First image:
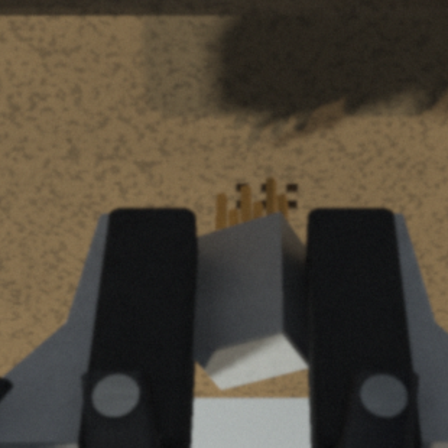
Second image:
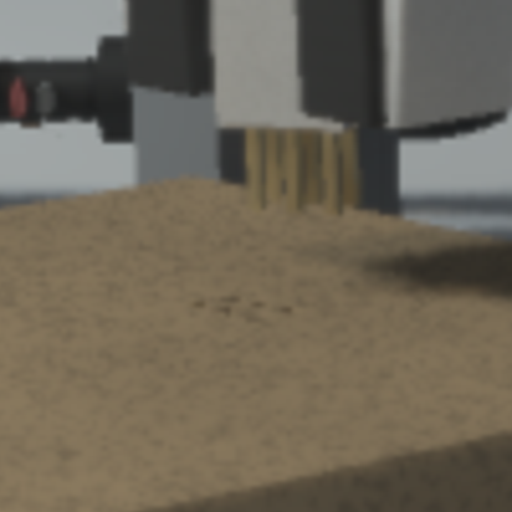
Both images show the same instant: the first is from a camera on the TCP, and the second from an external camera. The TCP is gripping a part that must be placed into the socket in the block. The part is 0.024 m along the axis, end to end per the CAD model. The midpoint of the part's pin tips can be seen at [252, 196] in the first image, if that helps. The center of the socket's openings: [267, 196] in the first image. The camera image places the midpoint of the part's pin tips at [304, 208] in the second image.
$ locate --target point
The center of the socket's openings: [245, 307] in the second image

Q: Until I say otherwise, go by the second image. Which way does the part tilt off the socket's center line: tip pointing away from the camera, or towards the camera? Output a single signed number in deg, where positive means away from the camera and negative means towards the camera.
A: 0.0
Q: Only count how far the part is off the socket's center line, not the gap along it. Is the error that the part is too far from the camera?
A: Yes
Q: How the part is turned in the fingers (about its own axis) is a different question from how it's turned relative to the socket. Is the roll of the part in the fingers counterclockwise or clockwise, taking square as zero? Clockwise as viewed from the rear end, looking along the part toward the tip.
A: Counterclockwise
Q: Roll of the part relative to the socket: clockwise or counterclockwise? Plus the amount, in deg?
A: Counterclockwise, 25.2°
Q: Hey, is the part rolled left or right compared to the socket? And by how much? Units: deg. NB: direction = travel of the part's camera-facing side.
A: Right, 25.2°
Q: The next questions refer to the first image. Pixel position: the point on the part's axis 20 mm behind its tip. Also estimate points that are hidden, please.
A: [251, 328]
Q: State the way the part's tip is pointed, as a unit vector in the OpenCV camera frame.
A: [0.00, -0.67, 0.75]
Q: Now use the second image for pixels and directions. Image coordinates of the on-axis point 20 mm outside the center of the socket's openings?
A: [235, 69]
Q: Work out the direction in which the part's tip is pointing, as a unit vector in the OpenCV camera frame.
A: [0.07, 0.99, 0.15]
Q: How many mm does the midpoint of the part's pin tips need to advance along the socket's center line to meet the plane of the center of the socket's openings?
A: 6.9 mm
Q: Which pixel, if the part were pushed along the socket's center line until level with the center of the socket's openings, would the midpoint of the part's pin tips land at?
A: [308, 288]
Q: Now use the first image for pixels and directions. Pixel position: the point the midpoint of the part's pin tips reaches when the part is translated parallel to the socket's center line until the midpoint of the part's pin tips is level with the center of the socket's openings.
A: [252, 156]
